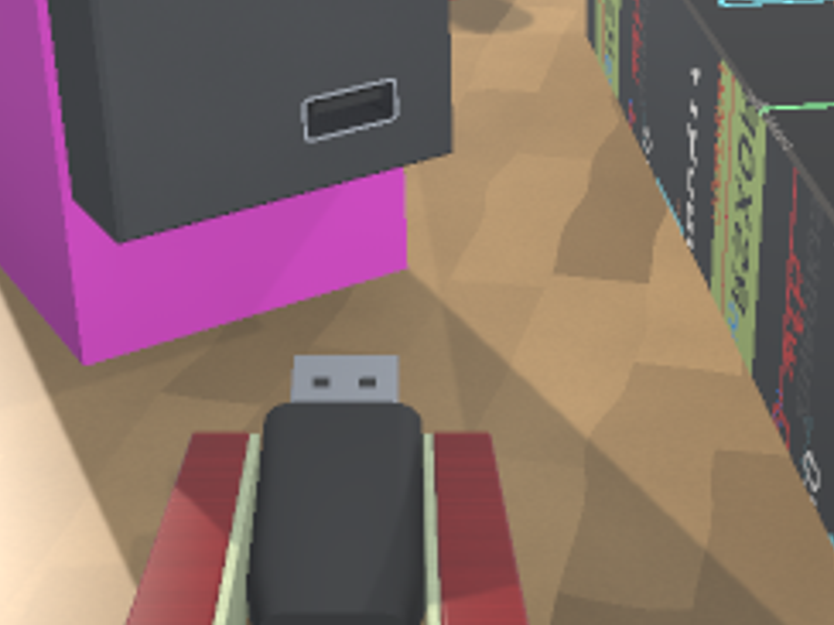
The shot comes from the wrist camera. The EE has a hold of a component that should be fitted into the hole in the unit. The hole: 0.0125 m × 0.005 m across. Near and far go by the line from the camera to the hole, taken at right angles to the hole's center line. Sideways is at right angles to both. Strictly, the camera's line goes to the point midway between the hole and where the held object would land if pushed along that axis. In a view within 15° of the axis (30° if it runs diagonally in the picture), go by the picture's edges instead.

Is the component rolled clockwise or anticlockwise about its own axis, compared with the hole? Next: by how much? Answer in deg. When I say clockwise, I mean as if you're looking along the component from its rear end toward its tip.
Clockwise, 1 deg

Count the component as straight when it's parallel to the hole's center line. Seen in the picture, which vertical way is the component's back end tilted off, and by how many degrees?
Down, 26°

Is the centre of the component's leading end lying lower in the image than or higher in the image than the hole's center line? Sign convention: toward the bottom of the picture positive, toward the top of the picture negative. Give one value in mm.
25.0

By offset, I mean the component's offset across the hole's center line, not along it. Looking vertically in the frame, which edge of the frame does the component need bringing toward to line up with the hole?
The top edge

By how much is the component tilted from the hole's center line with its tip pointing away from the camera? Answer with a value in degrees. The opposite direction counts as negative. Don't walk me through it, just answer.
18

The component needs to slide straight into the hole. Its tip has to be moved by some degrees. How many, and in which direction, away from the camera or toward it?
18 degrees, toward the camera.

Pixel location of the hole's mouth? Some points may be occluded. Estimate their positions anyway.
[350, 109]

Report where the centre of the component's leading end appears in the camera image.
[346, 369]

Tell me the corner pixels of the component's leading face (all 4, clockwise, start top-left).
[294, 353], [398, 353], [398, 384], [295, 384]

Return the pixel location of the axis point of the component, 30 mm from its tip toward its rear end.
[338, 545]

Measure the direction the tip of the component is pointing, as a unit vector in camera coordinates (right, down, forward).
[0.00, -0.50, 0.87]

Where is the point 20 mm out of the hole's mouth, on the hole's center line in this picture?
[434, 164]

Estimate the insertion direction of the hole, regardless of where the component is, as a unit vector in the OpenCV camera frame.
[-0.51, -0.34, 0.79]

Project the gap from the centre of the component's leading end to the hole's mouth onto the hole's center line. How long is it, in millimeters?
21.6 mm

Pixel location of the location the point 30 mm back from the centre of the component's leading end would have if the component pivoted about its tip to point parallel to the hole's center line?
[487, 495]

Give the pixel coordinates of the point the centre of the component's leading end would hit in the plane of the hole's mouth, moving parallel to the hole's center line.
[264, 295]

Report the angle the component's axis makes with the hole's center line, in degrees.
31 deg
